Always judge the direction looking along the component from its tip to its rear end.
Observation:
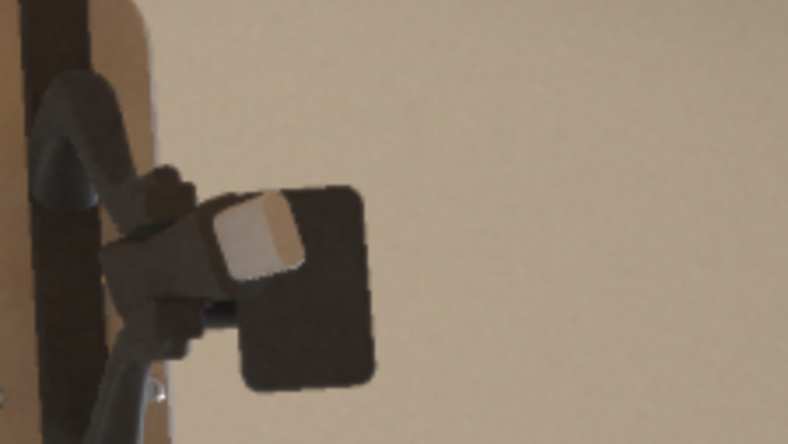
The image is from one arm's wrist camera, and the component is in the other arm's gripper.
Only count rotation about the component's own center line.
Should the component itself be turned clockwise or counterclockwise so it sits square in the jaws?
Clockwise

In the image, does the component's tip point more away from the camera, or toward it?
Toward

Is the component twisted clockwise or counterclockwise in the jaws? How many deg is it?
Counterclockwise, 16.5 deg
